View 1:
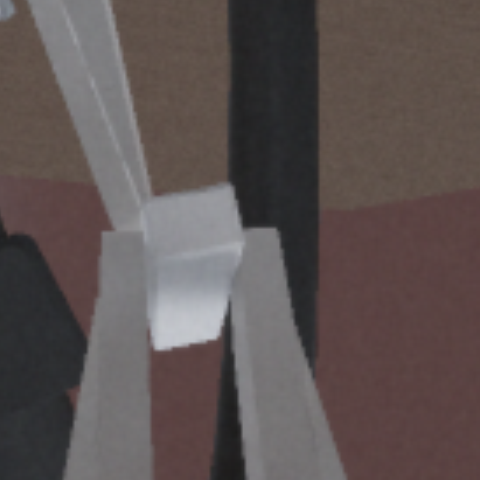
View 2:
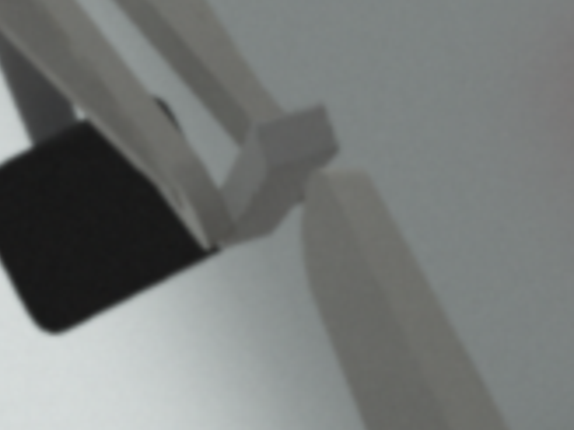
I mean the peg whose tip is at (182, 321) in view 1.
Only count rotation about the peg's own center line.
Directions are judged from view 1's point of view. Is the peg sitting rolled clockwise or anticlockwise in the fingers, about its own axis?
anticlockwise

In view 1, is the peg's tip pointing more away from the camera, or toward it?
away

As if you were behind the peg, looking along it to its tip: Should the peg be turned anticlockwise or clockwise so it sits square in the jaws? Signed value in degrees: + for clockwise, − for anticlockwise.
10.1
